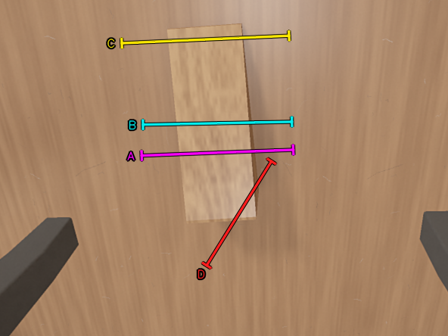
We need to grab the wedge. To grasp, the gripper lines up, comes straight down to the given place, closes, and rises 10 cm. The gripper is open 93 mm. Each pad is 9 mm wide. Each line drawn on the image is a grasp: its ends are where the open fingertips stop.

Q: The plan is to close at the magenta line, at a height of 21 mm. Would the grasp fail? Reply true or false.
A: false
